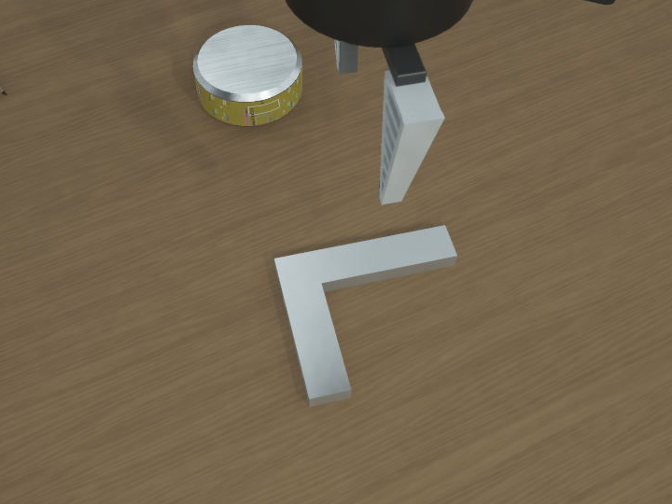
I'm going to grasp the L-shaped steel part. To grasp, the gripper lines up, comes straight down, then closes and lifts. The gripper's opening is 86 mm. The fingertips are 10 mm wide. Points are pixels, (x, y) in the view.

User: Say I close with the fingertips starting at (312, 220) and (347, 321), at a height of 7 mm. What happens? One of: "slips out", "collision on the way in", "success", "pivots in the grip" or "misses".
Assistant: success
